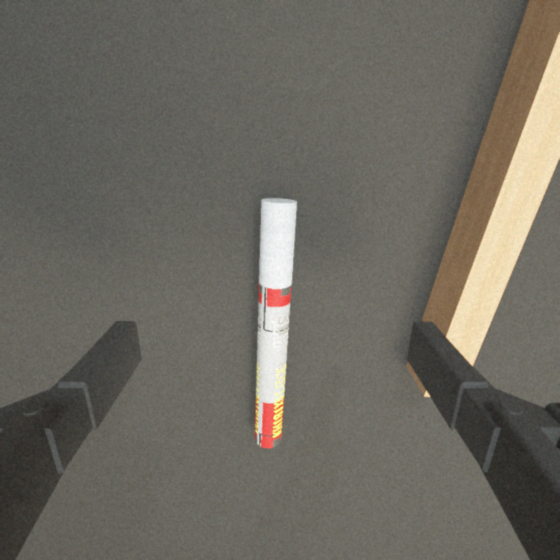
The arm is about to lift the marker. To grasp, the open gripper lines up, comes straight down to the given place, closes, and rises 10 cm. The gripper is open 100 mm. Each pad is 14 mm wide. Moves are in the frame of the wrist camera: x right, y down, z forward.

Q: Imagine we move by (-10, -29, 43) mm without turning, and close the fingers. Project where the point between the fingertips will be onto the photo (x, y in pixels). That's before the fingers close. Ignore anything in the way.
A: (256, 266)

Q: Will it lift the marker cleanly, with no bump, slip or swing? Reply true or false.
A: true

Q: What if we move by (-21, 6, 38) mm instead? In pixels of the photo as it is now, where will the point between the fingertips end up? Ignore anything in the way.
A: (231, 340)

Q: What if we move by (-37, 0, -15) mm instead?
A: (162, 349)

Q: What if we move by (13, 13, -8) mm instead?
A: (311, 381)

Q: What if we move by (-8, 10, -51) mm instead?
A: (234, 426)
